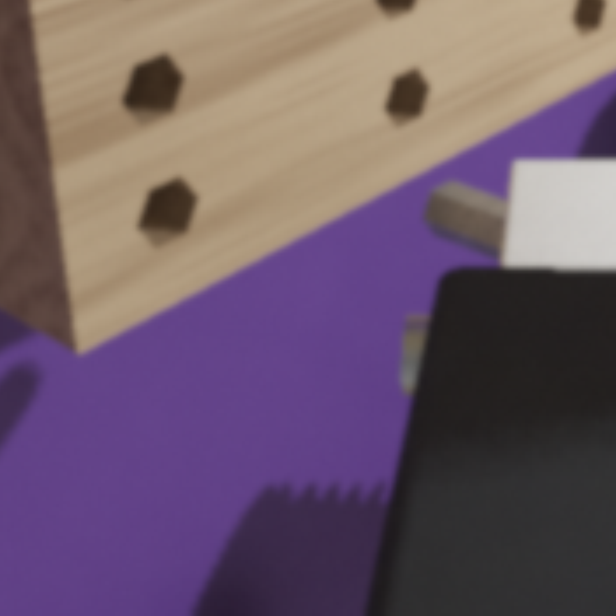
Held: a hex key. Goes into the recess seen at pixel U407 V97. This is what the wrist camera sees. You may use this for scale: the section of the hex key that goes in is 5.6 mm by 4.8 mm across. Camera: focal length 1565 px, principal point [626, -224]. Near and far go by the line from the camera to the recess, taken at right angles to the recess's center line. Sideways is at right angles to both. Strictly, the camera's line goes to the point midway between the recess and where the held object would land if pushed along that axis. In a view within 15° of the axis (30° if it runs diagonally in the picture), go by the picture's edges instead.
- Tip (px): [439, 206]
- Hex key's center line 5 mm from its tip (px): [476, 220]
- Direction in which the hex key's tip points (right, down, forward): [-0.79, -0.10, 0.61]
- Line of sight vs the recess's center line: 47 degrees
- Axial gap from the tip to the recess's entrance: 1.2 mm
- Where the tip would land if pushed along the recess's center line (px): [431, 203]
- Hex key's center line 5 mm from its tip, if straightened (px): [475, 220]
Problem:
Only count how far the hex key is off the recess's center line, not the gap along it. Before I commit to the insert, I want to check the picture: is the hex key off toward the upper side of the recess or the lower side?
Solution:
It's off toward the lower side in the picture.
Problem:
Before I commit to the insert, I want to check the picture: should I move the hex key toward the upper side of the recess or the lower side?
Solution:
Move it toward the upper side in the picture.
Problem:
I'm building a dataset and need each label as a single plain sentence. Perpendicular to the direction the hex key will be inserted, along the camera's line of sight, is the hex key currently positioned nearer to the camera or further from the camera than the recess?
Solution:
It is positioned further from the camera.
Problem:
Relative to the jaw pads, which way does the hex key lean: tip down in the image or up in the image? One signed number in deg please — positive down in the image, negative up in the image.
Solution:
4
